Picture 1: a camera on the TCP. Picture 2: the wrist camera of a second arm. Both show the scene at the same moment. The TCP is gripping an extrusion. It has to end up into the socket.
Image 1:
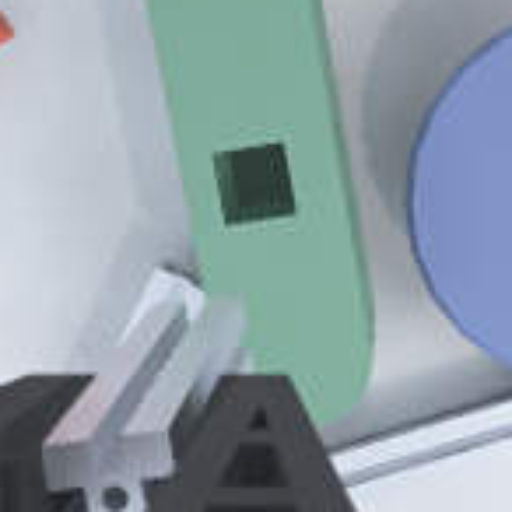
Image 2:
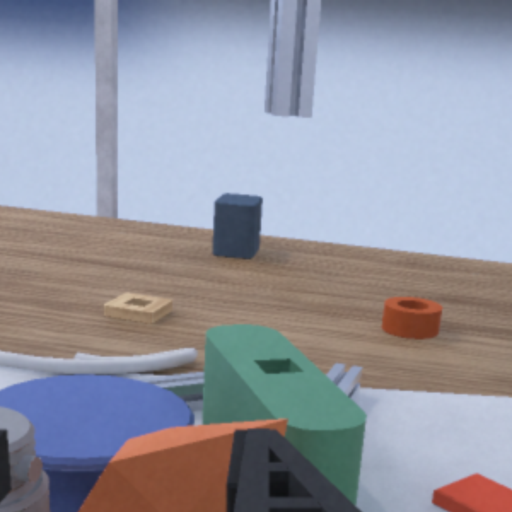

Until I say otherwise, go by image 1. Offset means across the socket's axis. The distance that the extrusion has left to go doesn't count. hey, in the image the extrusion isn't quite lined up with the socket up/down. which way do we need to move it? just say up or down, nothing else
up
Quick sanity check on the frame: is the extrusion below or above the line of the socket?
Below
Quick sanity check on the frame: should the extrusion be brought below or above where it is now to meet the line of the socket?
Above
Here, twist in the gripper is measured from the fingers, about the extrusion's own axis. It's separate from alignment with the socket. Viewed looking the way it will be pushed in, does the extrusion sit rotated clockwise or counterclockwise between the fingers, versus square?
counterclockwise
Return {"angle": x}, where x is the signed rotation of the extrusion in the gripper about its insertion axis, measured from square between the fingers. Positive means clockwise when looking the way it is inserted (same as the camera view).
{"angle": -7.8}
